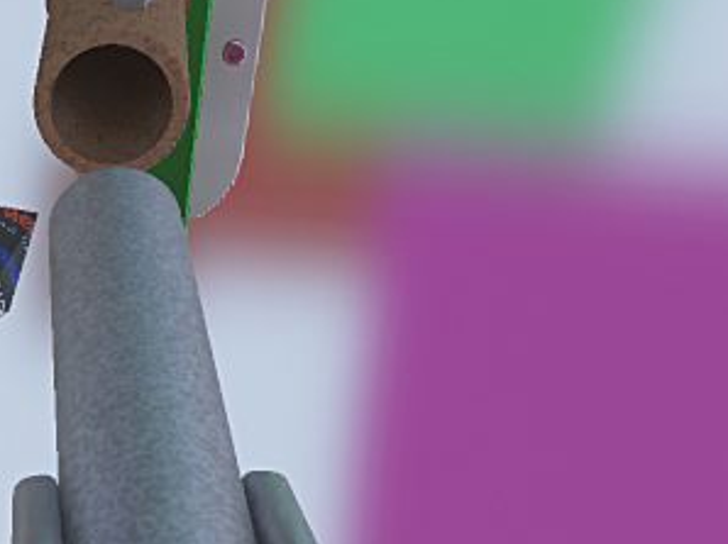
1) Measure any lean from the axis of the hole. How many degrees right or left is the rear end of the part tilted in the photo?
5° right.
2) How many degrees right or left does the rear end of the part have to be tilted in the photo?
5° left.
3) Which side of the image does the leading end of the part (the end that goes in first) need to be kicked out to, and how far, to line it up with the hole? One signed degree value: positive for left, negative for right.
-5°
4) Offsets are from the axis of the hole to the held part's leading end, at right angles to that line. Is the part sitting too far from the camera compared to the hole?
Yes
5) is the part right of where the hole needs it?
yes
